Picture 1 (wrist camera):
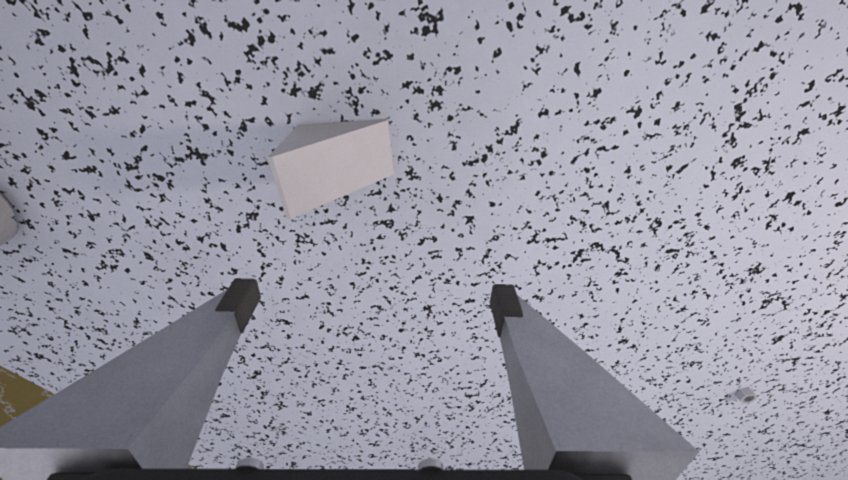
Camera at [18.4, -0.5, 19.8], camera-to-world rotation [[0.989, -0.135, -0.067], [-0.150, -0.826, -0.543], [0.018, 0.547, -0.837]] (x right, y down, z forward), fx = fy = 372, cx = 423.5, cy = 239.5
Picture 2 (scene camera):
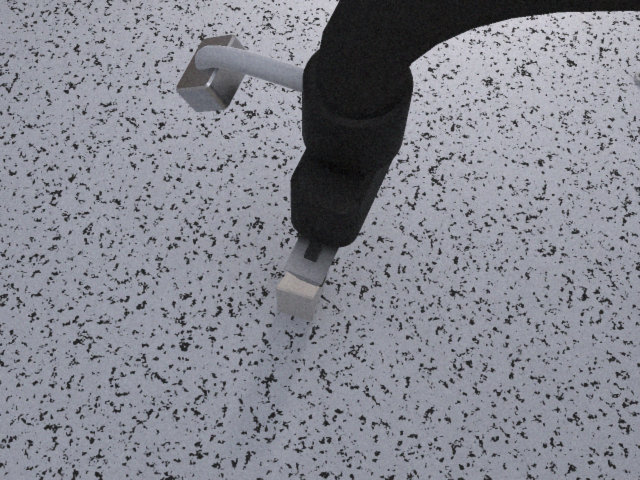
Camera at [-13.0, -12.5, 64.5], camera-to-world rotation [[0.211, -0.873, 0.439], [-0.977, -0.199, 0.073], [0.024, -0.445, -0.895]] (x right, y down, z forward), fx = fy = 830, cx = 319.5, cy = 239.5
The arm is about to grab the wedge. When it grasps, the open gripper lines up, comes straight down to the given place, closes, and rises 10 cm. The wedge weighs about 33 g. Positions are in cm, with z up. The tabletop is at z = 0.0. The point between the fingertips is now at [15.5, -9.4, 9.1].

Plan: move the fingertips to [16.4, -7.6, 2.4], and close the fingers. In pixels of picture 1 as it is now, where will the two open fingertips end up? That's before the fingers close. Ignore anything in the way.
[311, 170] and [484, 176]

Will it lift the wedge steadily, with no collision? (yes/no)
no

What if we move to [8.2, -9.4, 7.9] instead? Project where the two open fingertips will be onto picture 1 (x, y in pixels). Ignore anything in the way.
[100, 290] and [311, 294]

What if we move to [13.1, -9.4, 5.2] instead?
[239, 239] and [425, 244]

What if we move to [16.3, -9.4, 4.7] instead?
[309, 223] and [491, 228]

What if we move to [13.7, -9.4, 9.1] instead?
[212, 294] and [442, 299]

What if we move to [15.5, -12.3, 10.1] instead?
[279, 361] and [498, 364]

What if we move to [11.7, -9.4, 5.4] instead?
[209, 245] and [396, 250]

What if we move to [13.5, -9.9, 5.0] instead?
[255, 244] and [436, 249]

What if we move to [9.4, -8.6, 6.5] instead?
[138, 252] and [340, 257]
